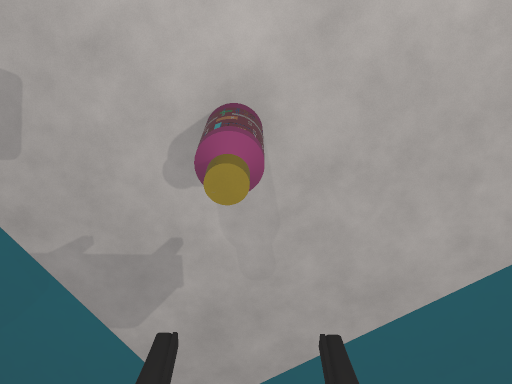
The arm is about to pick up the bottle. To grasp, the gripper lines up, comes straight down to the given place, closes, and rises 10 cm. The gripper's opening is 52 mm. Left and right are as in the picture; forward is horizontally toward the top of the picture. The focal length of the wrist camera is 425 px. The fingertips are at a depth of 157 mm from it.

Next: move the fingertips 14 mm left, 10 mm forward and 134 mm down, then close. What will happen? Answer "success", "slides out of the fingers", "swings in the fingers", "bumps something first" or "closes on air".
success

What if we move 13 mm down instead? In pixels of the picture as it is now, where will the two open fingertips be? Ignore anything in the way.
[183, 313] and [314, 315]

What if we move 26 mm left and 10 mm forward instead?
[104, 317] and [249, 319]
